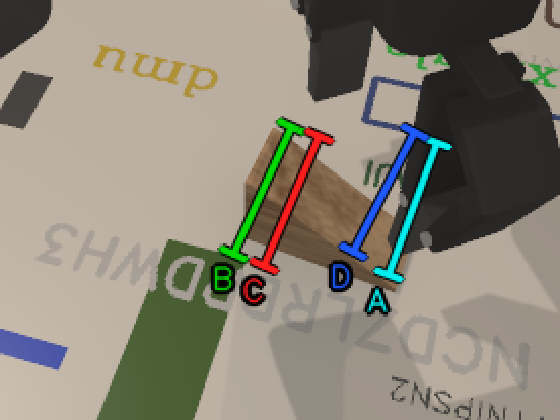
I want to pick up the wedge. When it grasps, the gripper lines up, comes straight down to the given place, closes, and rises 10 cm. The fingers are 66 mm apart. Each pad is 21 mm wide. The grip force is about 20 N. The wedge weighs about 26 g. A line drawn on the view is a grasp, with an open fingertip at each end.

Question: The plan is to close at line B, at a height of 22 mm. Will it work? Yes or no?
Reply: Yes
